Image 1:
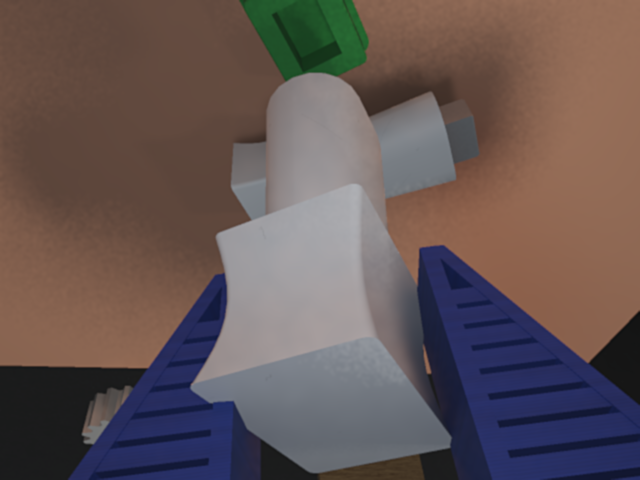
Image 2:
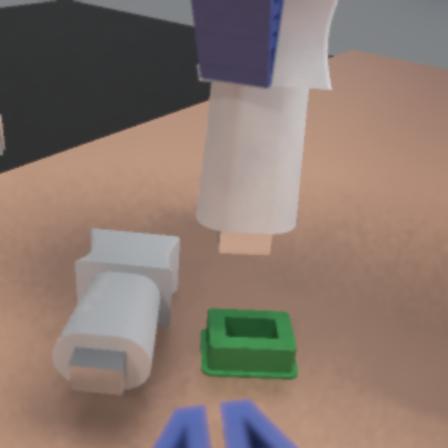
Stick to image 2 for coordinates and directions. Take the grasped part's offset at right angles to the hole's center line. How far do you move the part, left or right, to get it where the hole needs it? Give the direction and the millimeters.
6.0 mm right
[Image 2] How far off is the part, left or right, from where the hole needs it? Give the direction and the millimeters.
6.0 mm left
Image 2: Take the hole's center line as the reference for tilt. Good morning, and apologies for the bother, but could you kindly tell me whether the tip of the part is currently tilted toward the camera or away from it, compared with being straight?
Toward
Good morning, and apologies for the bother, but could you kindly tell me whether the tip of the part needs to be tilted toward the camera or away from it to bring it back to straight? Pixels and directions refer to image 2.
Away
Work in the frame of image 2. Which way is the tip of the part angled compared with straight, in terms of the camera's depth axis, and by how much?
Toward the camera, 4°
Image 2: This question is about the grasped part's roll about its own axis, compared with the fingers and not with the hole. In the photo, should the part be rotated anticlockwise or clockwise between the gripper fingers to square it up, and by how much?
It should be rotated 20° clockwise between the fingers.
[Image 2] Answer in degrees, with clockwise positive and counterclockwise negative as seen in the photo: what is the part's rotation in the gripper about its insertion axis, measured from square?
-20°
